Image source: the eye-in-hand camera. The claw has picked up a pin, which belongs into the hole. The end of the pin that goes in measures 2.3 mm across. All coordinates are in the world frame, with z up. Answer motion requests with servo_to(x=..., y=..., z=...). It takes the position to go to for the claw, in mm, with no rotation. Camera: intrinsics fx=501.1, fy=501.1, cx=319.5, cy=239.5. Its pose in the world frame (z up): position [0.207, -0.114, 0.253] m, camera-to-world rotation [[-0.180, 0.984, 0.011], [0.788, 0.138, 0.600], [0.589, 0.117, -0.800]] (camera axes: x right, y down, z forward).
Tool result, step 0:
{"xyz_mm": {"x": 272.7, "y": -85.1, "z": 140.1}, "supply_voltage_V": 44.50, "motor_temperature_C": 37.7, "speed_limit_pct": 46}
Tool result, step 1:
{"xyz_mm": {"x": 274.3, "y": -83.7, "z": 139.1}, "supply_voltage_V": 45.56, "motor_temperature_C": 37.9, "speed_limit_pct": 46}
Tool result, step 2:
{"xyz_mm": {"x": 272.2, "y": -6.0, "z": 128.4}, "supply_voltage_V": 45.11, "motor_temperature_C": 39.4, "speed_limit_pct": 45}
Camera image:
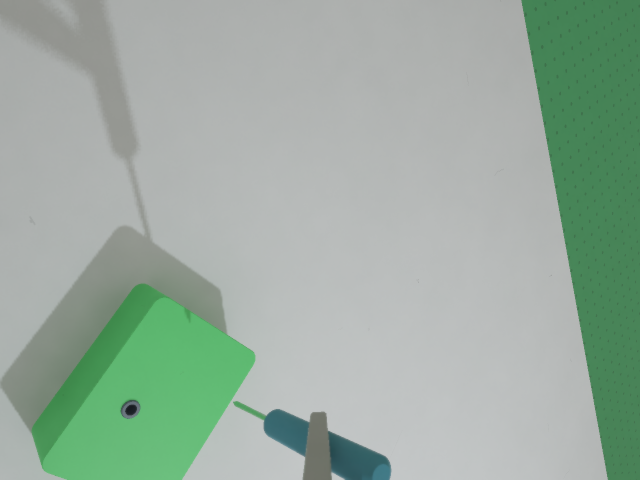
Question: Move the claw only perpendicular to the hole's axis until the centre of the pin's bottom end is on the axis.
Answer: servo_to(x=285.7, y=-38.9, z=128.4)
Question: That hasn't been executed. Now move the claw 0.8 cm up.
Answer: servo_to(x=272.2, y=-6.0, z=136.4)
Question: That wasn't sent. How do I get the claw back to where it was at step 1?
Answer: servo_to(x=274.3, y=-83.7, z=139.1)
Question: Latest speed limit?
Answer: 45%
